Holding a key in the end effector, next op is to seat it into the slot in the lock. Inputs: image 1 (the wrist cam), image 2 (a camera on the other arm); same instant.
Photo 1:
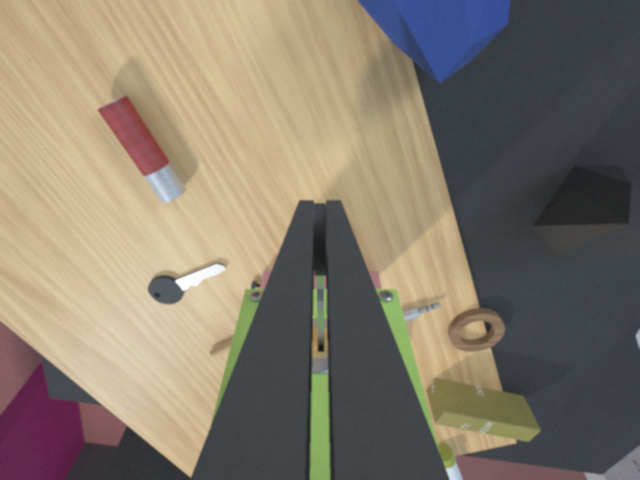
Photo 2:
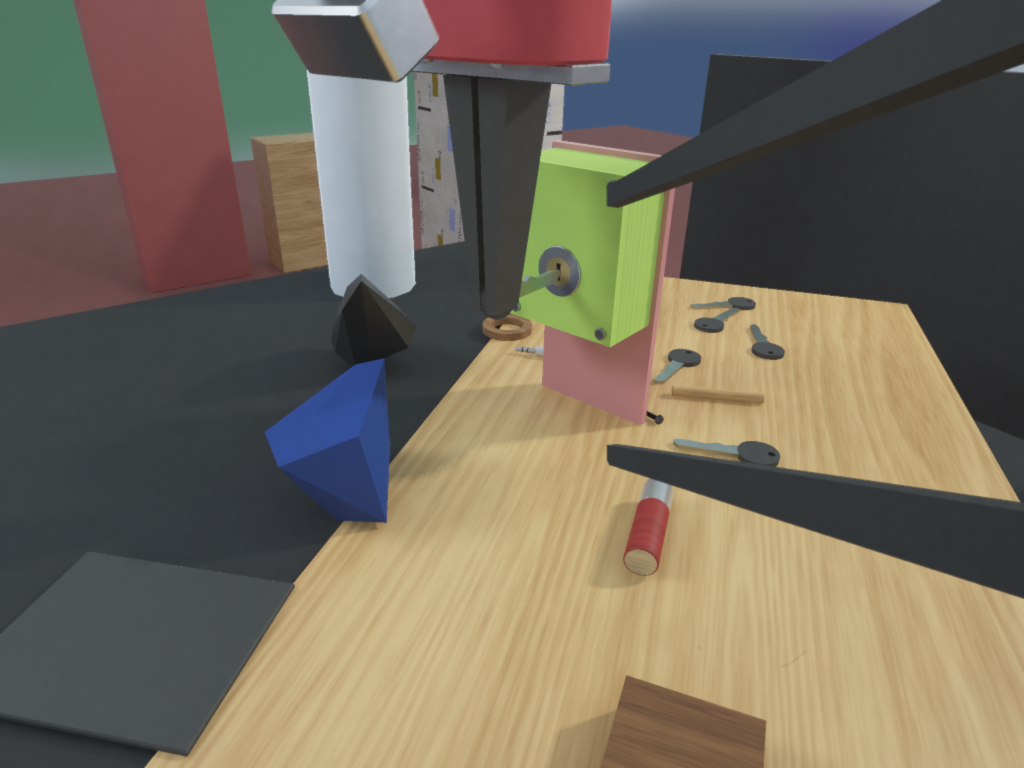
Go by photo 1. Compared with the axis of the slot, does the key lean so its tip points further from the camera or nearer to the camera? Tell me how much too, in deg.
0°
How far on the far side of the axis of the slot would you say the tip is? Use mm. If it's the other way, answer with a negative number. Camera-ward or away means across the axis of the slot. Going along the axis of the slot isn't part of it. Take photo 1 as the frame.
0
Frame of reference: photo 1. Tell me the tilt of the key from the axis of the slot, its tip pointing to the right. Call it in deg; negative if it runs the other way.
0
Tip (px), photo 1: (320, 342)
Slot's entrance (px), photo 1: (320, 342)
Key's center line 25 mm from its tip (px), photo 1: (320, 287)
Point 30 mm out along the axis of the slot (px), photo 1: (321, 275)
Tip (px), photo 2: (558, 272)
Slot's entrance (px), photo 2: (558, 271)
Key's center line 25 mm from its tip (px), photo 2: (525, 285)
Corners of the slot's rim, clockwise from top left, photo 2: (556, 262), (560, 263), (559, 281), (555, 279)
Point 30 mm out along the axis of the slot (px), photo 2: (518, 287)
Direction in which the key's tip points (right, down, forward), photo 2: [0.64, -0.35, 0.68]
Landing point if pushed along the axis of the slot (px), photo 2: (558, 272)
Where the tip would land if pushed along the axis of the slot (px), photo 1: (320, 342)
